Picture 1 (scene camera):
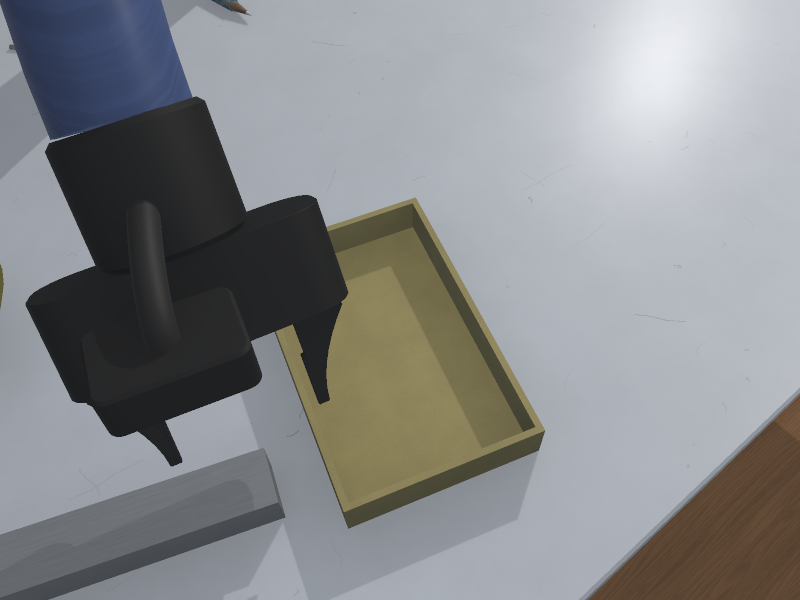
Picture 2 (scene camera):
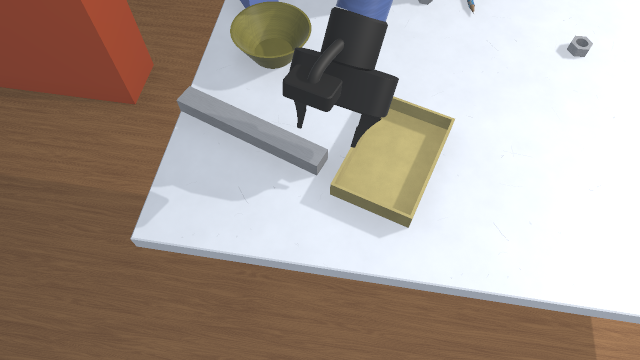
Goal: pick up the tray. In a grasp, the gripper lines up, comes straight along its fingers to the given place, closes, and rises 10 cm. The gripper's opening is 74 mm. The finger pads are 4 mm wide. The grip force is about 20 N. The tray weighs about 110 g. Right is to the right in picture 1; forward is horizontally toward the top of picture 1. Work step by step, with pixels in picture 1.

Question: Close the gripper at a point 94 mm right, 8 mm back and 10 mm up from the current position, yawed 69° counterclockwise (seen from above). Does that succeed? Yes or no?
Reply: Open fingertips: [429, 370] and [444, 509]
Their height above the table: 71 mm
Way in: clear.
Between the pads: nothing. They close 54 mm short of it.
Answer: No
